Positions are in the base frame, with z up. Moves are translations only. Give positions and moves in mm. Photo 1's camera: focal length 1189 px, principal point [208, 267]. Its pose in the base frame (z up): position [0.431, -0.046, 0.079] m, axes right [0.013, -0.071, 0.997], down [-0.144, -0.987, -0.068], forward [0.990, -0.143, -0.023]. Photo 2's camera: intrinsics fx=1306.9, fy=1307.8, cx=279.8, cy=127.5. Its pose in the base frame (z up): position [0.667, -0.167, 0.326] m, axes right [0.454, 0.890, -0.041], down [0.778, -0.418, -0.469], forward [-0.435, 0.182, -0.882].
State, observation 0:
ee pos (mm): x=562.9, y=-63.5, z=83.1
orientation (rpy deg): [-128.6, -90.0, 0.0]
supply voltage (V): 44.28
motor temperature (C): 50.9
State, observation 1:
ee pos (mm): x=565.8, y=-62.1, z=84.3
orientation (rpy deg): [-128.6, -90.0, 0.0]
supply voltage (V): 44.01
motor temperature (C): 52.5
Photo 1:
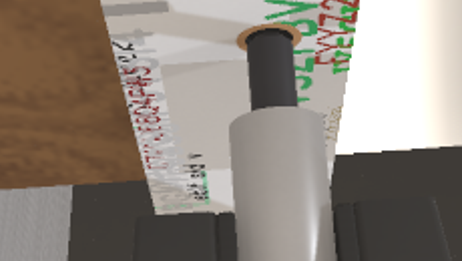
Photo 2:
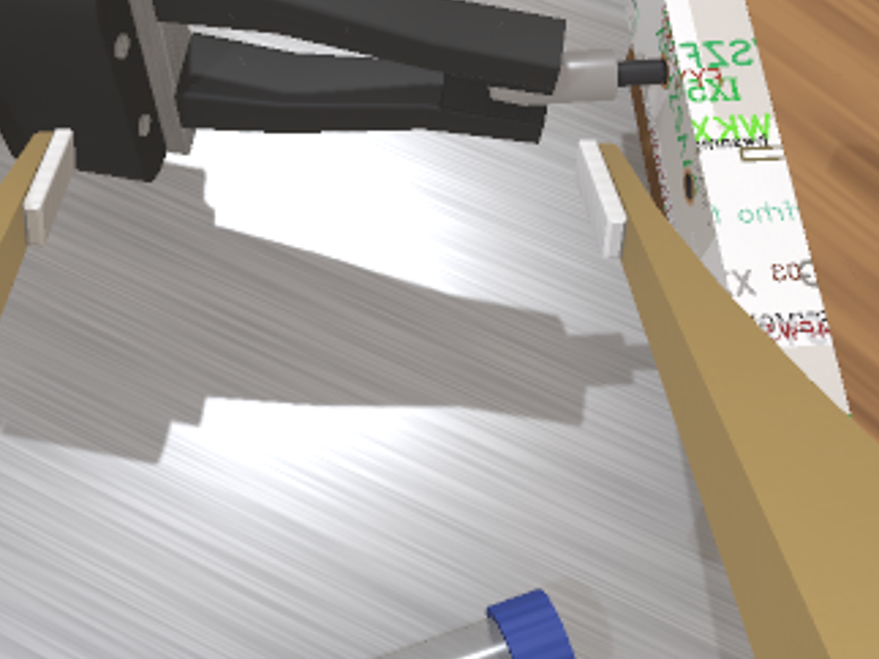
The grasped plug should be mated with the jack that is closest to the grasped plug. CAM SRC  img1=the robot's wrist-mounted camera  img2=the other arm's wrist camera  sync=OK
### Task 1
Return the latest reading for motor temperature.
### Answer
52.5 C
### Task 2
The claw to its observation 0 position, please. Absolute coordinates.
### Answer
x=562.9, y=-63.5, z=83.1
